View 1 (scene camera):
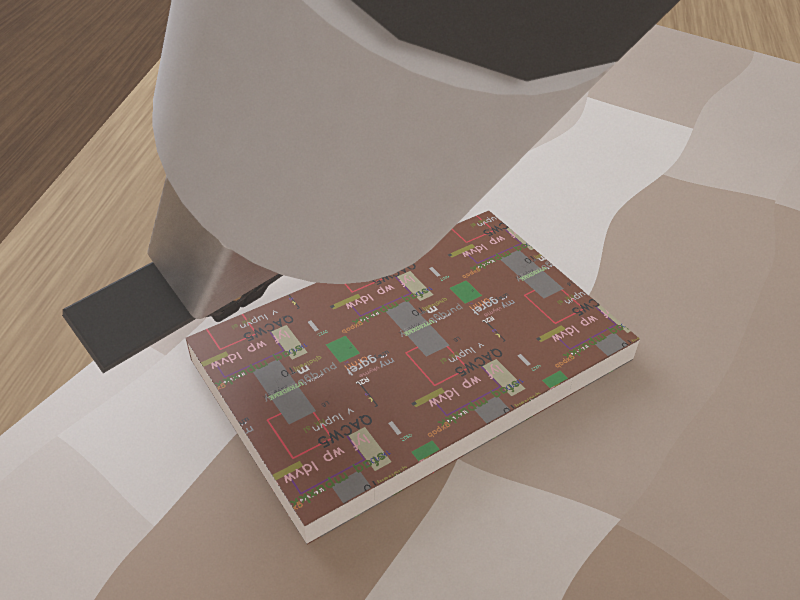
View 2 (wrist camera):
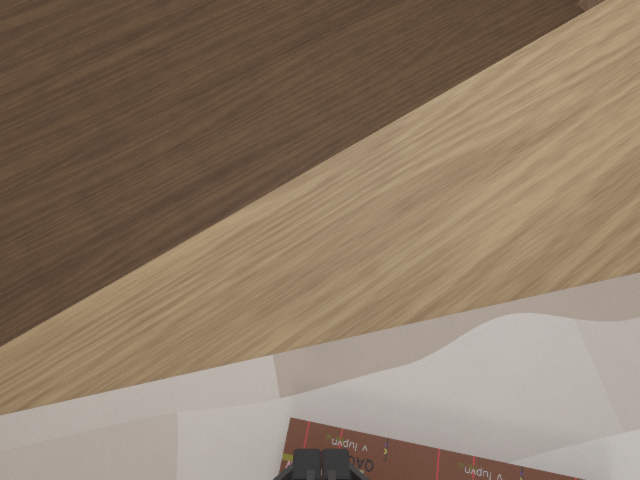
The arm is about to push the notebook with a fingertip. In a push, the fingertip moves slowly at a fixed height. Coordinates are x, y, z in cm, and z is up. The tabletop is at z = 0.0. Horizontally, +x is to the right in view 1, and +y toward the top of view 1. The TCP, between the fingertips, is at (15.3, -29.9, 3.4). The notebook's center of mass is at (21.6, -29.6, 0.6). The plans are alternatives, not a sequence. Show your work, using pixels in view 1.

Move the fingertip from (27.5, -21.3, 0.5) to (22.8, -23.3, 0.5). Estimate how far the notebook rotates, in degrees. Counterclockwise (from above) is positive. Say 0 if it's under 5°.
Center of mass: (413, 349)
Path: (543, 212) to (440, 240)
Looking along the push, its line passes 5.3 cm right of the center of mass.
Pushing on the right turns it counterclockwise.
Answer: 14

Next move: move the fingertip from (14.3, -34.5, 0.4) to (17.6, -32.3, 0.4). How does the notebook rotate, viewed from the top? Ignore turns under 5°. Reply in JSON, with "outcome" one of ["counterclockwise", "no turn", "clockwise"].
Center of mass: (413, 349)
Path: (189, 461) to (297, 408)
The line of the push goes through the center of mass.
That leaves almost no lever to turn it.
Answer: {"outcome": "no turn"}
